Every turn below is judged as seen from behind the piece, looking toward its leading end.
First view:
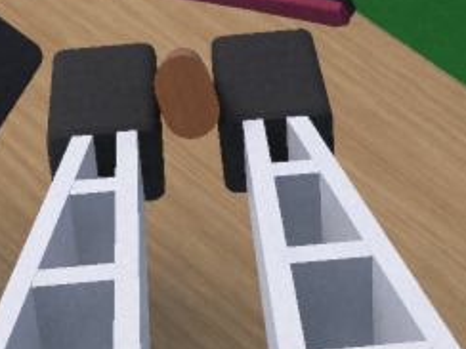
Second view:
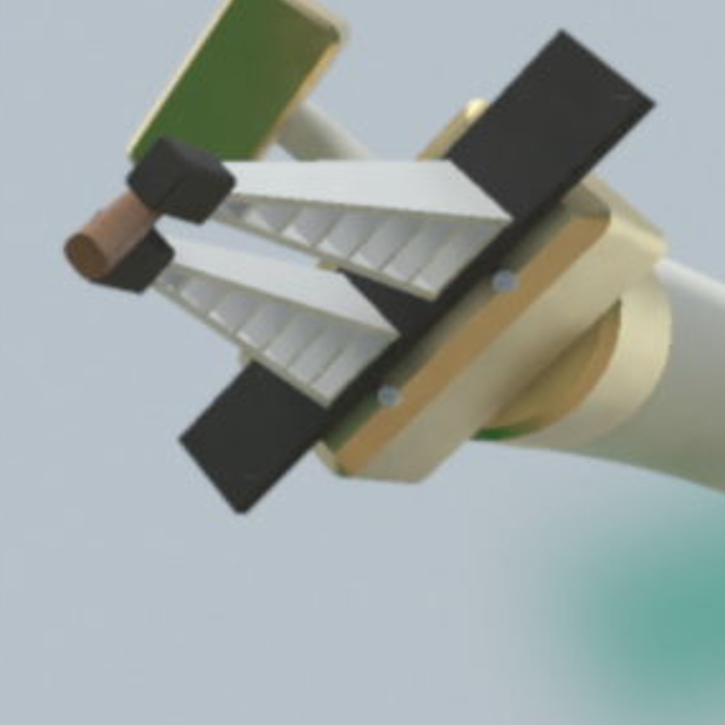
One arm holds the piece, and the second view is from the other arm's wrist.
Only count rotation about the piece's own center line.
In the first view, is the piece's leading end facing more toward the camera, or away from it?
away
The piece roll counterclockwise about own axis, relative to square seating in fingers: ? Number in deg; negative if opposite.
12
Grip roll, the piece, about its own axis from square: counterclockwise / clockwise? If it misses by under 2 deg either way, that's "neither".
counterclockwise
